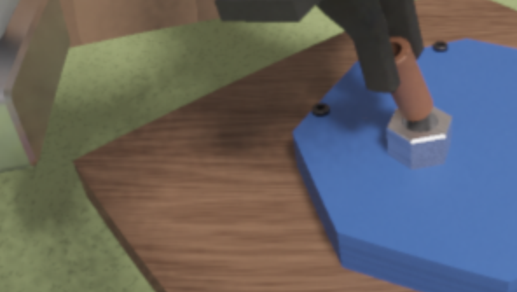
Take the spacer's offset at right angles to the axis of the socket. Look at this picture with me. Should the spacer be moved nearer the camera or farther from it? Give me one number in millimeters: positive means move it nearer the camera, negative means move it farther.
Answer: +3.0 mm
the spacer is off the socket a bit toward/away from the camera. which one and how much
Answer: away, 3.0 mm
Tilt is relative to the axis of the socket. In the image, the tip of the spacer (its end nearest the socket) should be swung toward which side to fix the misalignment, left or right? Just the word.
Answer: left
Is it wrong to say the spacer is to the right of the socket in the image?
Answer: Yes
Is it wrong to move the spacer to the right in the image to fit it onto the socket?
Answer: No
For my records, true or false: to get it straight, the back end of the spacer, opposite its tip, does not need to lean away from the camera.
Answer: False
